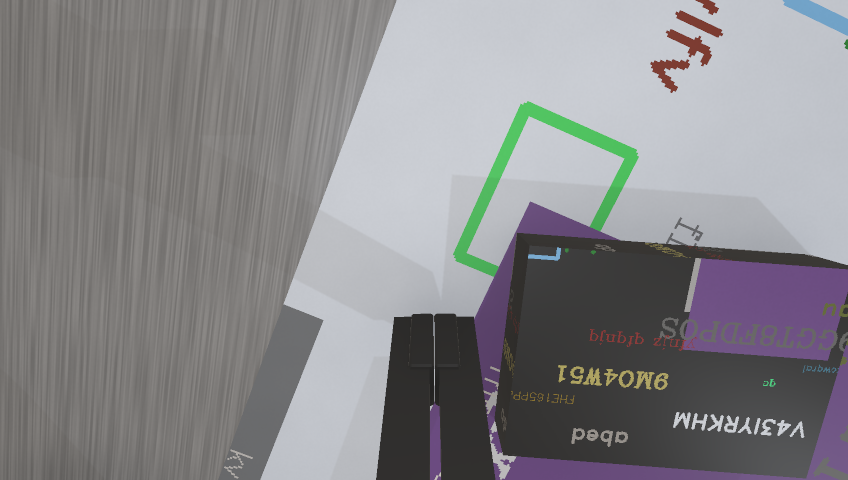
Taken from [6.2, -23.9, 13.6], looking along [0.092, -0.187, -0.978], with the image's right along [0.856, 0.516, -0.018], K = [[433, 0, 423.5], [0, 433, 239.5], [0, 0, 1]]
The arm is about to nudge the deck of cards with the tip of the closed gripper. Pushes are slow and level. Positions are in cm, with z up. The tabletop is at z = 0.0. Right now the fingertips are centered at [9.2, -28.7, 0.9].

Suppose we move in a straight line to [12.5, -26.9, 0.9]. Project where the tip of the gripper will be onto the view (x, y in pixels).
[552, 337]

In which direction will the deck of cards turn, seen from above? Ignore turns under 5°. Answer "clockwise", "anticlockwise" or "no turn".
no turn
